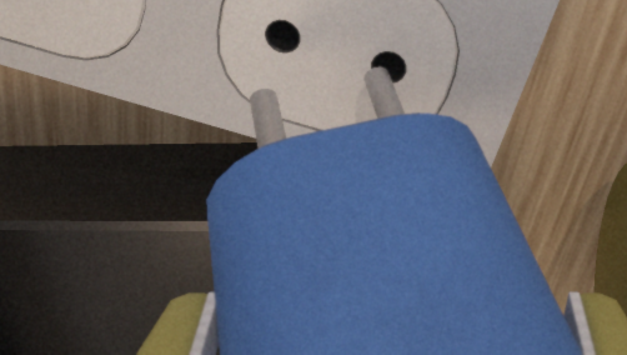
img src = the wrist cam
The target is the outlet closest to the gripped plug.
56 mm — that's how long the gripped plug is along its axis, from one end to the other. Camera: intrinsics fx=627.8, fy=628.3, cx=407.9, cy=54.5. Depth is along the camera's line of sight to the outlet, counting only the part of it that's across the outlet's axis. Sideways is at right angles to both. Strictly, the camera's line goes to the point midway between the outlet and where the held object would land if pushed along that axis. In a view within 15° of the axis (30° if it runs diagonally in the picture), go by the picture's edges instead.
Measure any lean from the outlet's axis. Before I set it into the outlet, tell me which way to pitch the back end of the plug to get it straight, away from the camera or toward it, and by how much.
Toward the camera by 7.0°
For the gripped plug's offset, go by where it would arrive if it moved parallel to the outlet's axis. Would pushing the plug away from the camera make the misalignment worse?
Yes
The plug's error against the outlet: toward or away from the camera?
Away
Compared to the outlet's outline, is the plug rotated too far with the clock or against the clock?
against
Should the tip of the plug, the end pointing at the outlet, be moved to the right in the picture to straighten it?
Yes
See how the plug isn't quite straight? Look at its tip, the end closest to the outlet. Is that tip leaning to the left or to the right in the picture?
Left
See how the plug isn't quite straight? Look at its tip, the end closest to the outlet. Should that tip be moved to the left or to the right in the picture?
Right
